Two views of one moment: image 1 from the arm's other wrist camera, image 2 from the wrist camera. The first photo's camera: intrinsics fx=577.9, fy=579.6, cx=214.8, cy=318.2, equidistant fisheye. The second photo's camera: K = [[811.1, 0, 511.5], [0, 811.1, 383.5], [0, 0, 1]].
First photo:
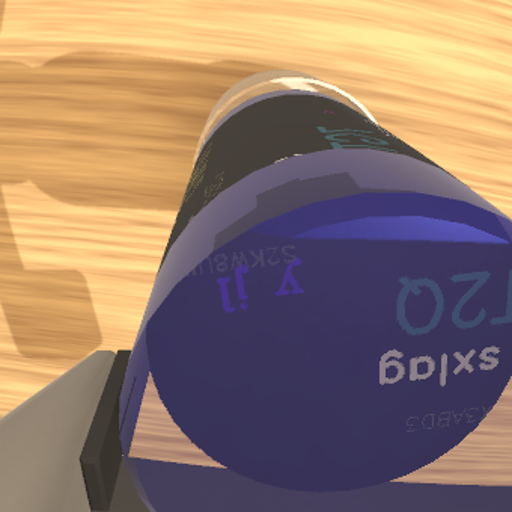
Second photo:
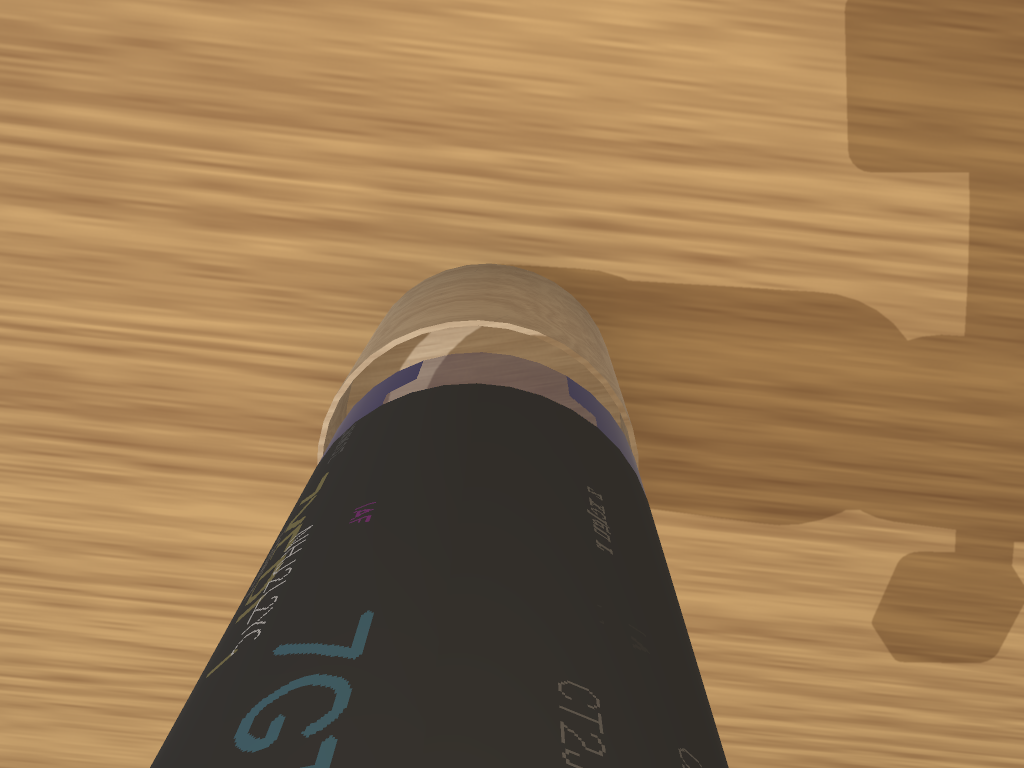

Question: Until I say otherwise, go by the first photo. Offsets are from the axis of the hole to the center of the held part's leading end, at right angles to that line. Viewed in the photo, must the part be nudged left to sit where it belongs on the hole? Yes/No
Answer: No
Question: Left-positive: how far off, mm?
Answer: 1 mm
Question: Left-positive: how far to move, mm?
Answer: -1 mm
